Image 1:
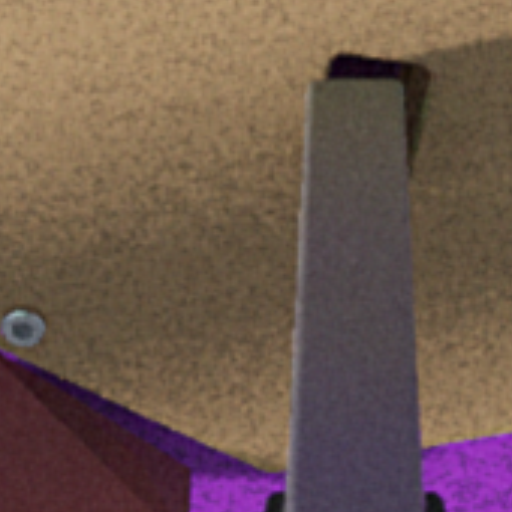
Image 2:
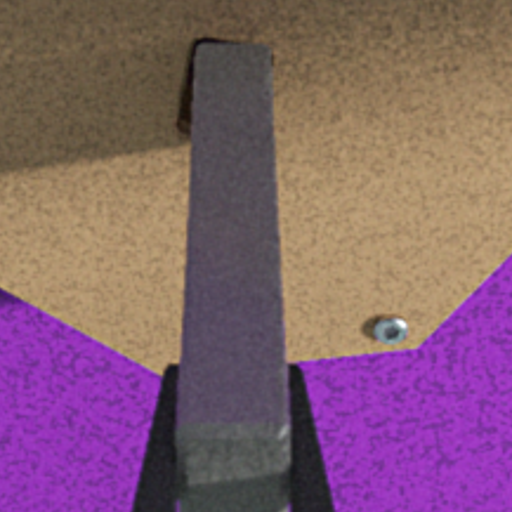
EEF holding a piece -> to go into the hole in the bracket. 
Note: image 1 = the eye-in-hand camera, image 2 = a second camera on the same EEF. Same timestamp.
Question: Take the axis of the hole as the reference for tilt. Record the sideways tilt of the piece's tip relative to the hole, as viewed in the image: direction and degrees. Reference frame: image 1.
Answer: Right, 2.5°
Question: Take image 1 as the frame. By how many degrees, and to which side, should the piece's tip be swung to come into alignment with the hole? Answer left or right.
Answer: 2.5 degrees, left
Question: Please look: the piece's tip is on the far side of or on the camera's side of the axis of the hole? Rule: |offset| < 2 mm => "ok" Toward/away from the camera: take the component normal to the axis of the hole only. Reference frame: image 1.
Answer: ok
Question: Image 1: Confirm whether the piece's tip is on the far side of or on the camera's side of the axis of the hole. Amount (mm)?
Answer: Far side, 1.6 mm
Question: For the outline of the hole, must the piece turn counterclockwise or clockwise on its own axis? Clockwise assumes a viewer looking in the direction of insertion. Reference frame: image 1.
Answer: Clockwise
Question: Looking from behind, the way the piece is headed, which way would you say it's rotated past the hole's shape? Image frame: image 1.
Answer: Counterclockwise.
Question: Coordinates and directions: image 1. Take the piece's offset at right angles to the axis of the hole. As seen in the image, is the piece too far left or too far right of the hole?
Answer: Too far left
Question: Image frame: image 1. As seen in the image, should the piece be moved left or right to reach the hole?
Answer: Right
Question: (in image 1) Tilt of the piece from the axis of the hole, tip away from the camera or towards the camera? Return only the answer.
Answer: Away
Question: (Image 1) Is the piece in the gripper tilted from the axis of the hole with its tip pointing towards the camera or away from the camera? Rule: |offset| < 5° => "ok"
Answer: ok
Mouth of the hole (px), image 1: (368, 123)
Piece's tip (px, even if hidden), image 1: (355, 137)
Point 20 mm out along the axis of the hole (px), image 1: (376, 206)
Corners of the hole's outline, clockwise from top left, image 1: (334, 53), (434, 69), (401, 191), (305, 176)
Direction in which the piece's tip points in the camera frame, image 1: [0.00, -0.51, 0.86]
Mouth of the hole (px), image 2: (222, 95)
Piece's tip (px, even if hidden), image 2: (233, 88)
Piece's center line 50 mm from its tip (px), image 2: (233, 266)
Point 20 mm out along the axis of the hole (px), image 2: (216, 154)
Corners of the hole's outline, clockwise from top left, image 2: (195, 37), (273, 53), (248, 149), (173, 134)
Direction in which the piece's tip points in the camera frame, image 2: [0.00, -0.51, 0.86]
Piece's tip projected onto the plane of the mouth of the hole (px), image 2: (233, 86)
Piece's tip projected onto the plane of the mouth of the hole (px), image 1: (354, 134)
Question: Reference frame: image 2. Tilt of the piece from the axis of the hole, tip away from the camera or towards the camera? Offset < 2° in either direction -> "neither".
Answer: neither
